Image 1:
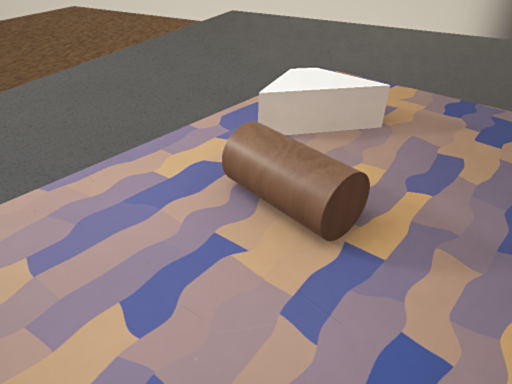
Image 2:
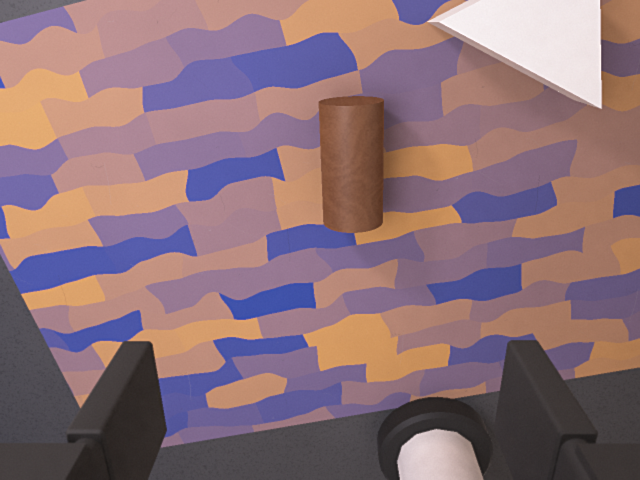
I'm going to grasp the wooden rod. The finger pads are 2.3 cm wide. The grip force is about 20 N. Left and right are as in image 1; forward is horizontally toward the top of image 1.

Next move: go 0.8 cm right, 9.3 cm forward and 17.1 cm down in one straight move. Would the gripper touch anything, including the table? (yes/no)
no
